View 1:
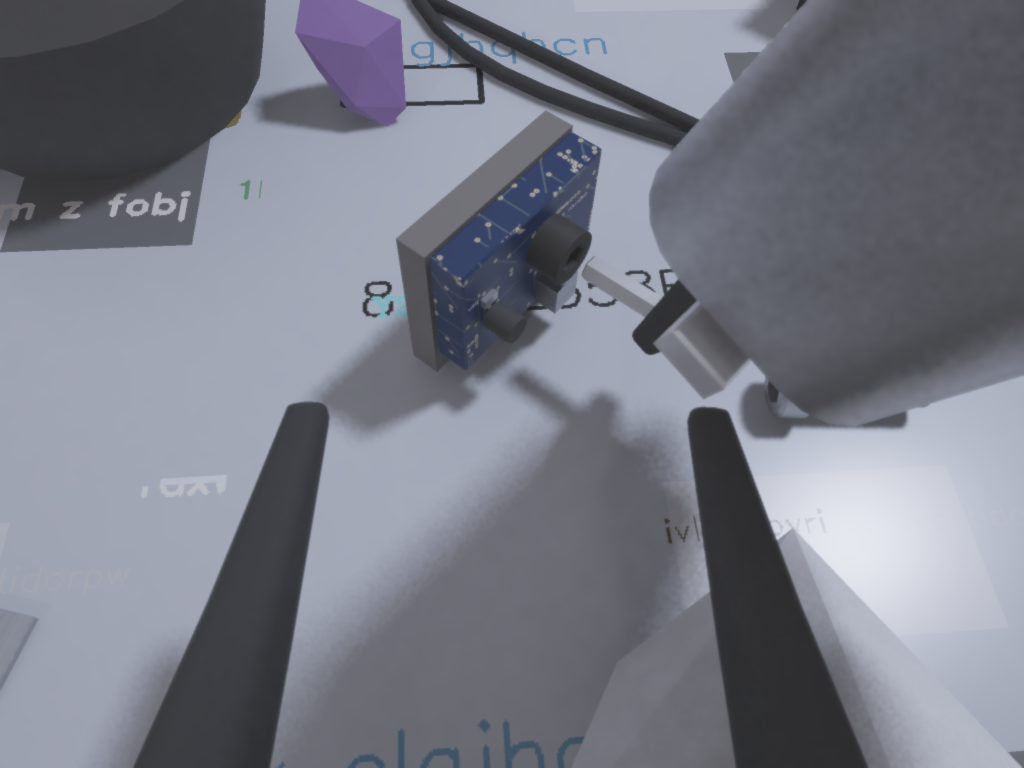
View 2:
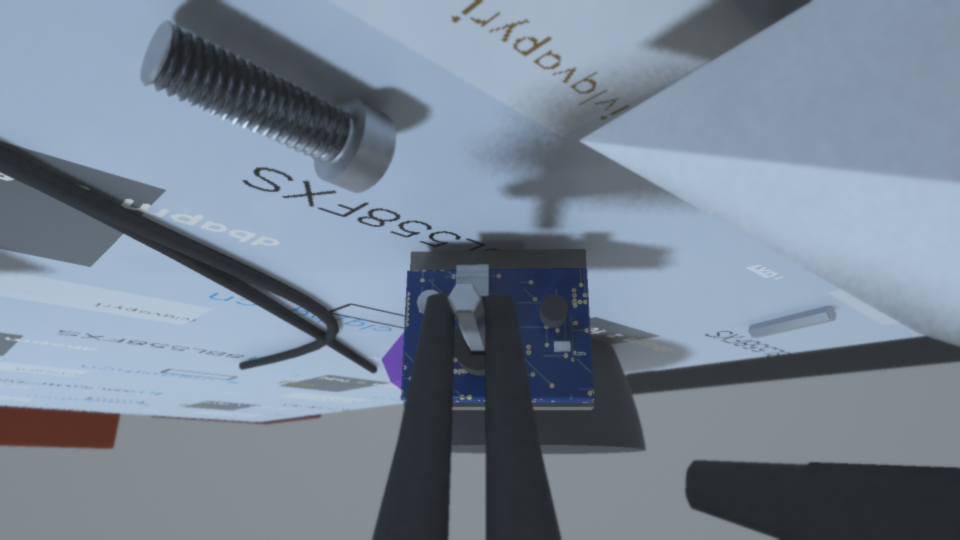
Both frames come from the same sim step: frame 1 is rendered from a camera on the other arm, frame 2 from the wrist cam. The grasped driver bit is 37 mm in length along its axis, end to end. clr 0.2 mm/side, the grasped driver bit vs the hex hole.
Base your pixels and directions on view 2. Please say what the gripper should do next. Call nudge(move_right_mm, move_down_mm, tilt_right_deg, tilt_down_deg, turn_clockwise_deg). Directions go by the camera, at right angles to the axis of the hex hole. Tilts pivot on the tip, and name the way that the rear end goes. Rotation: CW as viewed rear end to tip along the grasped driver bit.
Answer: nudge(0.0, 0.0, 0, 0, 0)
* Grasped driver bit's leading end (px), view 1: [588, 266]
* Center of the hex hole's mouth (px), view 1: [574, 258]
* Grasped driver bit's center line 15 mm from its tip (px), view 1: [642, 300]
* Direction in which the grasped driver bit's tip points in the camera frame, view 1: [-0.78, -0.54, 0.30]
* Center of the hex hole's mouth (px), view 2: [479, 342]
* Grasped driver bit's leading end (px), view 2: [477, 339]
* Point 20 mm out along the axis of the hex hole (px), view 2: [473, 323]
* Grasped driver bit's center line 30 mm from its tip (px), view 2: [467, 307]
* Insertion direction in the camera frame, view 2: [0.07, 0.33, 0.94]
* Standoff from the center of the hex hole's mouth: 4.0 mm
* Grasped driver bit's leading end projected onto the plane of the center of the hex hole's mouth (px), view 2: [479, 342]
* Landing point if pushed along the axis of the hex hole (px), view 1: [574, 258]
